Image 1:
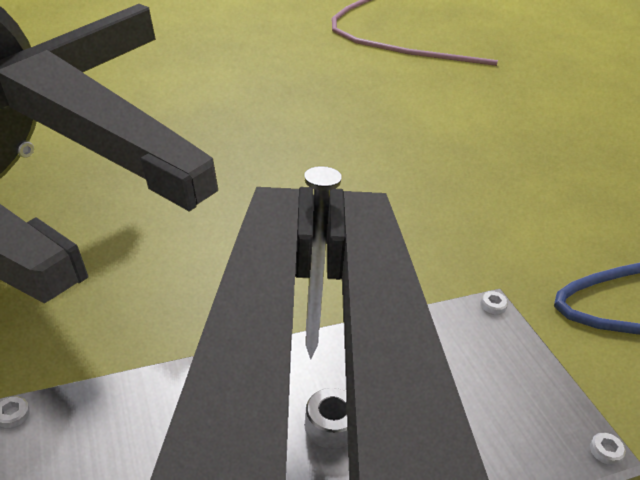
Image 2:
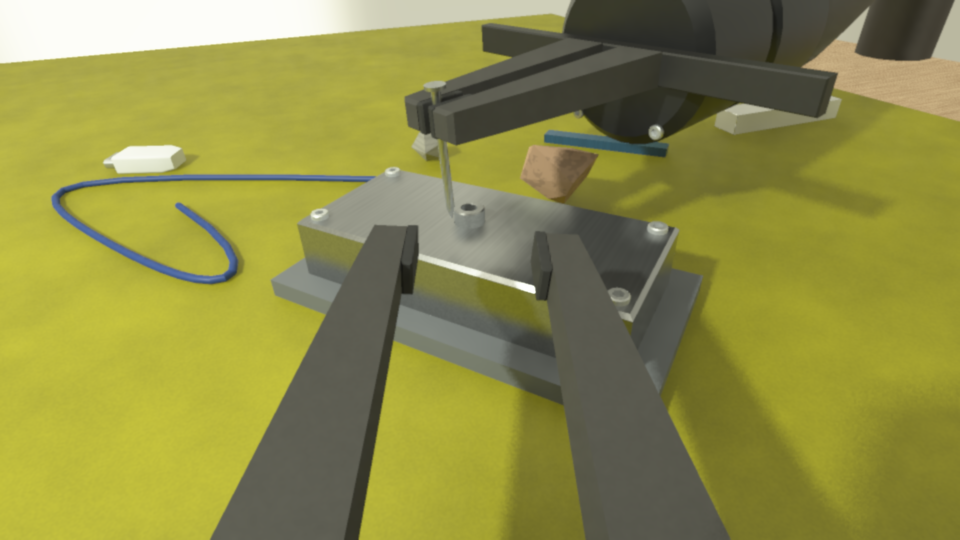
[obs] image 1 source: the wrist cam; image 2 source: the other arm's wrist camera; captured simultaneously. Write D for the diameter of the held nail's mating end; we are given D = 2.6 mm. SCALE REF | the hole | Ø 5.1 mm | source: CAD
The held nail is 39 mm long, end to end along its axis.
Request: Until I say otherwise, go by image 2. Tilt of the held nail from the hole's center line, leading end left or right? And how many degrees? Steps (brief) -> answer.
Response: Leading end at x=451, y=218
30 mm back along its center line: x=439, y=120
If it were straight, that would be at x=445, y=118
The difference has a component of 6.3 px left
At about 3.76 px/mm, that's 6.3 / 3.76 = 1.7 mm
Its rear end leans asin(1.7 / 30) = 3° that way, so its leading end points right
Final answer: 3° right
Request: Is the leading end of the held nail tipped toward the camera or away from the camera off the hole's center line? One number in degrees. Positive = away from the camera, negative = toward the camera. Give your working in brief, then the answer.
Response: If it were straight, the held nail would be seen about 63° from end-on
It's seen about 60° from end-on
Its rear end leans 63 - 60 = 3° toward the camera, so its leading end points away from the camera
Final answer: 3
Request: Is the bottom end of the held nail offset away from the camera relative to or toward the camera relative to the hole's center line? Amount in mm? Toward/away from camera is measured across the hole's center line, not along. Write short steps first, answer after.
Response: Image 2: leading end at x=451, y=218, hole at x=469, y=207
Image 1: leading end at x=310, y=359, hole at x=333, y=408
Let g be the gap along the axis, d the offset away from image 2's camera, and s the offset to the right in image 2
s ≈ -5.4 mm
In image 2 it looks -3.1 mm out along the axis: 0.9 g + 0.44 d + 0.01 s = -3.1
In image 1 it looks -5.2 mm across the axis (right is positive): 0.85 d - 0.53 s = -5.2
Solving: g = 1.3 mm, d = -9.5 mm
Final answer: 9.5 mm toward
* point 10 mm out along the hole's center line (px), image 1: x=337, y=370
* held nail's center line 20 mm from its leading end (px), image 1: x=316, y=274
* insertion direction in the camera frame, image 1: [-0.06, 0.78, 0.62]
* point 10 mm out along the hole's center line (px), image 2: x=467, y=177
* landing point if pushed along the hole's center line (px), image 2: x=452, y=222
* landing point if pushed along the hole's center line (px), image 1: x=310, y=364
